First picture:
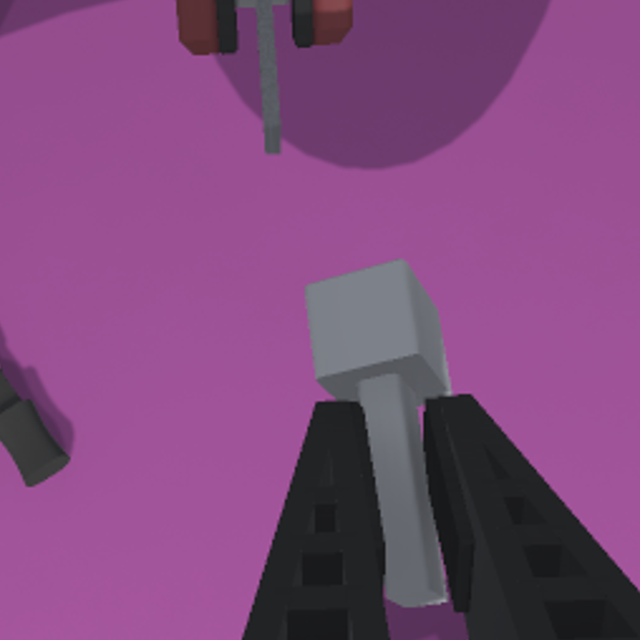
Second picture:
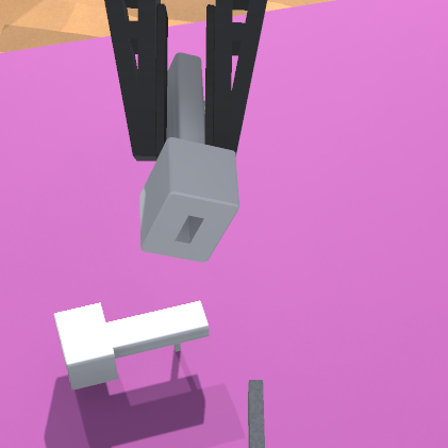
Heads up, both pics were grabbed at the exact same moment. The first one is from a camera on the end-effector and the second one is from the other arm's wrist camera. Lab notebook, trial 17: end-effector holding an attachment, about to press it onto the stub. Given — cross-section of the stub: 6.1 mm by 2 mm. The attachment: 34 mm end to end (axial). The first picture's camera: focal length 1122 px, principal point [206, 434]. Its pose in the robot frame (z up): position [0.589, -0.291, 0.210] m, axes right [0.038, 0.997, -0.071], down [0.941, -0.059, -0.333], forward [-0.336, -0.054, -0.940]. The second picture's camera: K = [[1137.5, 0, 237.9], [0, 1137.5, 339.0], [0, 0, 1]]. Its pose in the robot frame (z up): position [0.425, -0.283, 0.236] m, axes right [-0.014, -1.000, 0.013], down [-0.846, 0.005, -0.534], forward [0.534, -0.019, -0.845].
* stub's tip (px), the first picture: [272, 140]
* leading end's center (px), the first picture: [373, 297]
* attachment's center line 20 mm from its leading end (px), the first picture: [398, 467]
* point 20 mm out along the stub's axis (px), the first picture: [282, 285]
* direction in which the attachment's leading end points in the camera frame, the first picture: [-0.08, -0.94, 0.33]
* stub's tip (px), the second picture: [255, 390]
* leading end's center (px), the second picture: [189, 229]
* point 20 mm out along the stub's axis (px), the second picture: [252, 279]
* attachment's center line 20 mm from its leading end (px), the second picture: [184, 133]
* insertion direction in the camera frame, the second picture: [0.01, 0.84, -0.54]
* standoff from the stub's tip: 25 mm
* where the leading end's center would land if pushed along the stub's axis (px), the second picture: [187, 369]
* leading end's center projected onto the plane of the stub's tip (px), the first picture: [354, 106]
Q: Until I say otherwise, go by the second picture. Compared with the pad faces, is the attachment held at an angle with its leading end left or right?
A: right
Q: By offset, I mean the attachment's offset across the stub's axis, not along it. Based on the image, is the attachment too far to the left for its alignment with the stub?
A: Yes
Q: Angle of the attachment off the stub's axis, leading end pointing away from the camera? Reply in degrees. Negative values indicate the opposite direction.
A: 0
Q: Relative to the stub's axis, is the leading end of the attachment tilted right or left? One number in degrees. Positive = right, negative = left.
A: 3
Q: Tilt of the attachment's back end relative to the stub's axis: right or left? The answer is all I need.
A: left
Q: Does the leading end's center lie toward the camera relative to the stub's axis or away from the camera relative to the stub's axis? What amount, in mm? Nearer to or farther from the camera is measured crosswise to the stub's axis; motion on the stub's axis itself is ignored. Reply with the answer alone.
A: 6 mm toward
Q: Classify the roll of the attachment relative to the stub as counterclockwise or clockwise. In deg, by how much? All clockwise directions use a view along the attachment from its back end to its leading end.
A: 20° counterclockwise
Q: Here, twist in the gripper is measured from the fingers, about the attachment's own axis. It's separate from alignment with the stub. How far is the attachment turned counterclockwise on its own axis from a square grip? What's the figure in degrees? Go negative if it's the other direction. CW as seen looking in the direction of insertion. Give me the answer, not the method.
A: 20
